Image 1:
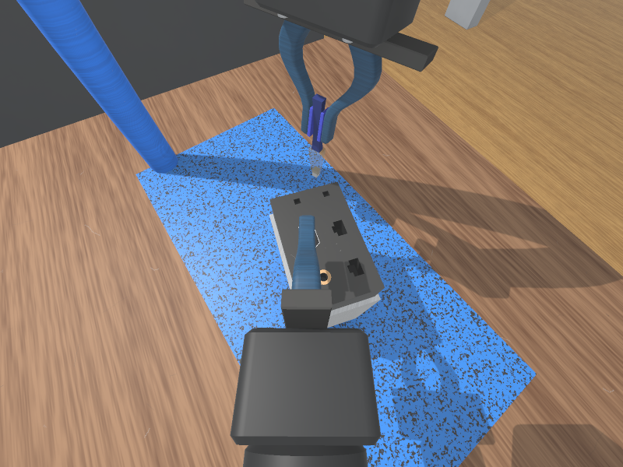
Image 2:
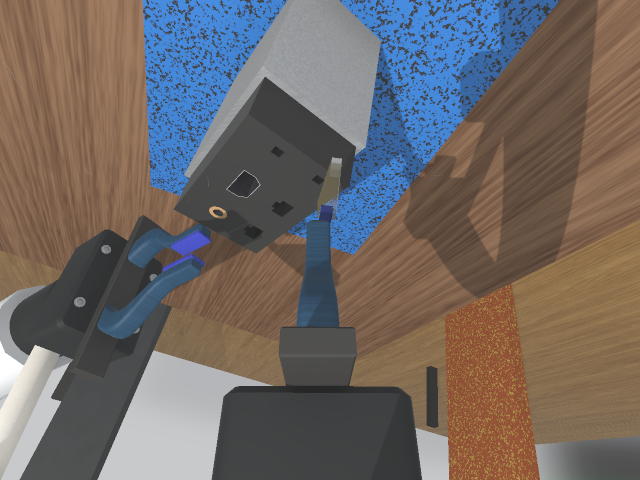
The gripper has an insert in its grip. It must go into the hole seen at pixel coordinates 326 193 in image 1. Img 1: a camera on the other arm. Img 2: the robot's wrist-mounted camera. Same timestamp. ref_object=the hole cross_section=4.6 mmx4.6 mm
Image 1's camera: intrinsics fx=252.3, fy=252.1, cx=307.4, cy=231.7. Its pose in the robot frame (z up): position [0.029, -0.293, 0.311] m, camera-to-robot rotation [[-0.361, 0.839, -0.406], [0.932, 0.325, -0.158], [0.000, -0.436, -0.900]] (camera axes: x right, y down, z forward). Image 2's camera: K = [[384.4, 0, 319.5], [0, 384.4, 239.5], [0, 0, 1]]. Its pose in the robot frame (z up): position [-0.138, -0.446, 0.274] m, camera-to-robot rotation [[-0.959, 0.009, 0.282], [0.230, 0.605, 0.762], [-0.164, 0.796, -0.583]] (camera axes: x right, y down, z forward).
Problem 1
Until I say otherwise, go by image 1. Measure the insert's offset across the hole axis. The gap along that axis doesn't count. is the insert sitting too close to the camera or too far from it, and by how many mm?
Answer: too far from the camera, 15.7 mm

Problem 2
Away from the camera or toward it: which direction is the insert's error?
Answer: Away from the camera.

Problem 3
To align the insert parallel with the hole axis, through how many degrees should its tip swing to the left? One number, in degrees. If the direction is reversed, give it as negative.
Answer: 0

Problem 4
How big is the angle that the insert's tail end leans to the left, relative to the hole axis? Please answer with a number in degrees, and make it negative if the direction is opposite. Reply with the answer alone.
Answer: 0

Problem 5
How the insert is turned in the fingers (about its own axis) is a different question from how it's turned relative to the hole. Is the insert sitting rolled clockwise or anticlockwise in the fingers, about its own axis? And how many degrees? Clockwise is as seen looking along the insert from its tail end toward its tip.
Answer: Unclear from this view: somewhere between 12 deg clockwise and 19 deg anticlockwise. A closer look or another angle would help.

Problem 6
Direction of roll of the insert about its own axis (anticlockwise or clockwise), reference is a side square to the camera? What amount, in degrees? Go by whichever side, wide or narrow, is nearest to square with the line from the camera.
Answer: Can't tell exactly from this view: somewhere between 62 deg clockwise and 10 deg clockwise. I'd look again from closer, or from another side.
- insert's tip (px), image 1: [315, 175]
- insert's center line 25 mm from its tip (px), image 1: [316, 153]
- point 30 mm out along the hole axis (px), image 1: [328, 169]
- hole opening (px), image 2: [318, 180]
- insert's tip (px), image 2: [336, 161]
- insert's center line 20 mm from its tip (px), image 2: [330, 194]
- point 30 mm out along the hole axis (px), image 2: [307, 228]
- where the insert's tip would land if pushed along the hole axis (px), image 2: [337, 157]
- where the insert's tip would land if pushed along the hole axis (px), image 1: [315, 177]

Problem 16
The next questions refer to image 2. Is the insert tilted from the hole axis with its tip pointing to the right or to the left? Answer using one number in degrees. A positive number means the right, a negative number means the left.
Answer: 0

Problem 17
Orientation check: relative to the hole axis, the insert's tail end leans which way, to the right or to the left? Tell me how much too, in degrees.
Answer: 0 deg
